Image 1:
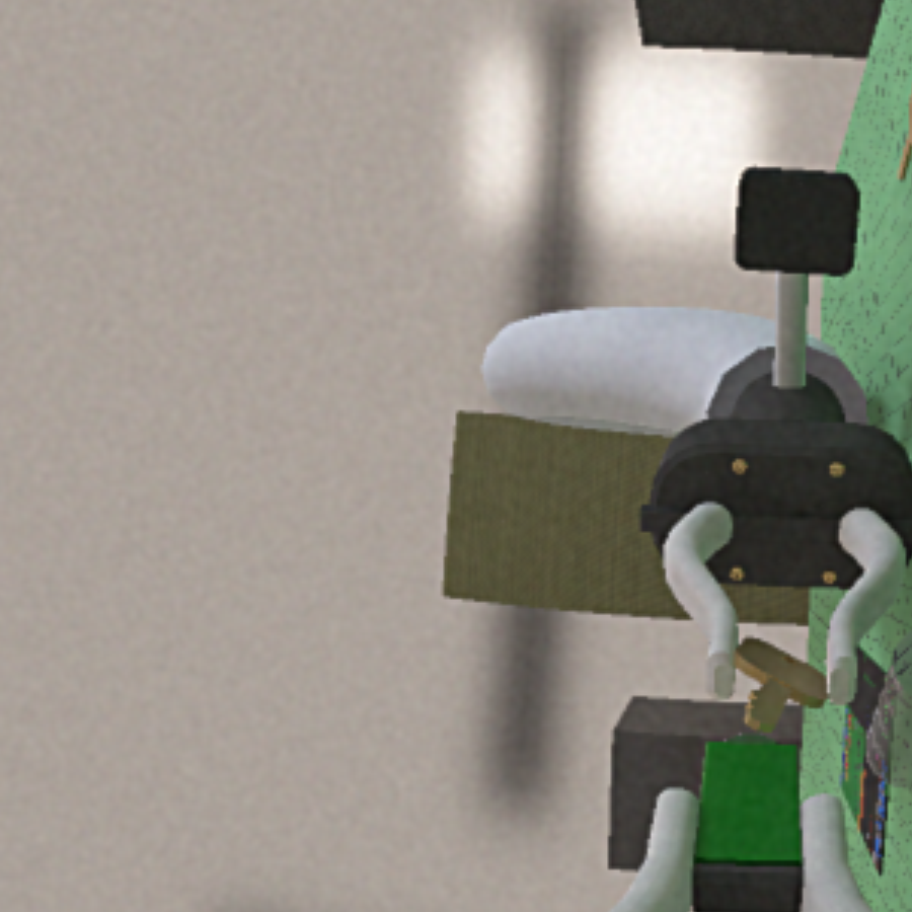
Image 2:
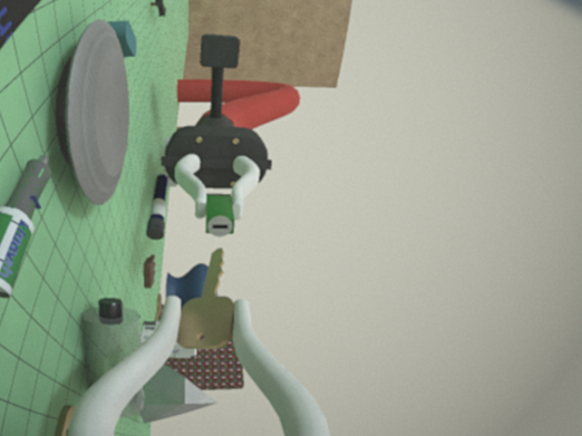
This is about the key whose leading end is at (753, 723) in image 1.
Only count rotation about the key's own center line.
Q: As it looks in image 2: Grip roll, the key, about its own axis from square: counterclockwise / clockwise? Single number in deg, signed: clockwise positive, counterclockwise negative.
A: -26
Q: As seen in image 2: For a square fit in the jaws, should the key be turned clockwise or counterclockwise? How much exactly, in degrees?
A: 26° clockwise
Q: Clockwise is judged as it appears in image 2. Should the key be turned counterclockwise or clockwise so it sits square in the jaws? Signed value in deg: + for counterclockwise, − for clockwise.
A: -26
